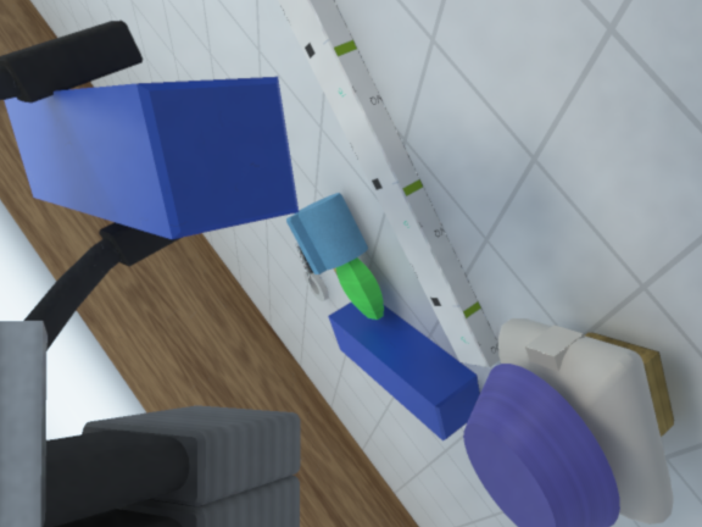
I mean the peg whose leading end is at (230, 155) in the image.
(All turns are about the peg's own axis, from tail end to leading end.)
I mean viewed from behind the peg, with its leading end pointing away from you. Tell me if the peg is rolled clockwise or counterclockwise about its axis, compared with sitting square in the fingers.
counterclockwise
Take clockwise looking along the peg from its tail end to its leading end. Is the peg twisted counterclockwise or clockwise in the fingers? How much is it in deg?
counterclockwise, 16°
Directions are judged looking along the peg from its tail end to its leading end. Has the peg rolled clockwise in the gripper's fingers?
no
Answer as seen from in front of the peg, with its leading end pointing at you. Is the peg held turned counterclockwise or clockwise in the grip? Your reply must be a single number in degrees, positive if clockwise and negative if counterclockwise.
16
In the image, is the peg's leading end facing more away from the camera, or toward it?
toward
